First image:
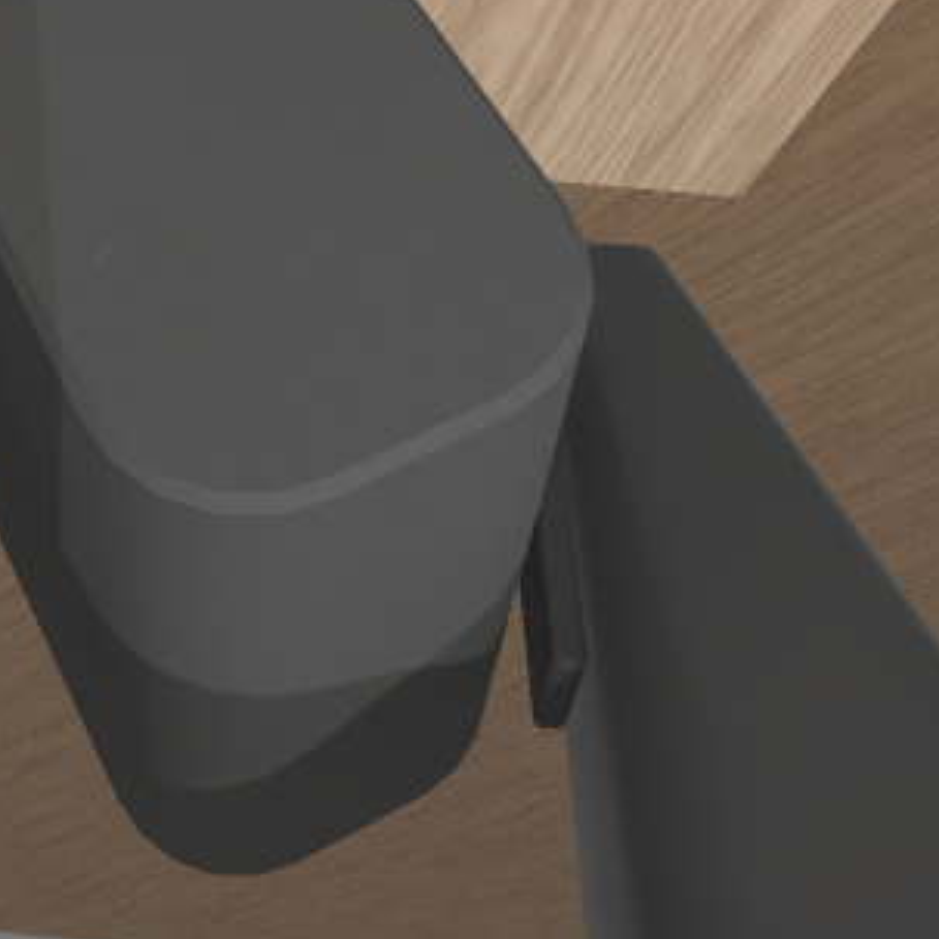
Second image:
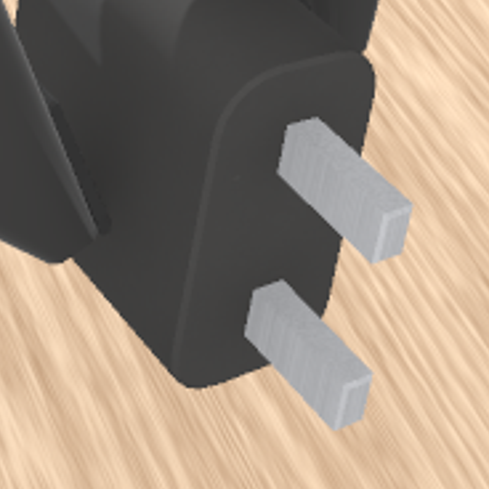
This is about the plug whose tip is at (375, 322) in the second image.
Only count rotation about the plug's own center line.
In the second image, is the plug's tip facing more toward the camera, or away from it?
Toward

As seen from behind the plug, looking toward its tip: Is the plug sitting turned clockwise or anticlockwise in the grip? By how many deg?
Anticlockwise, 26.5°
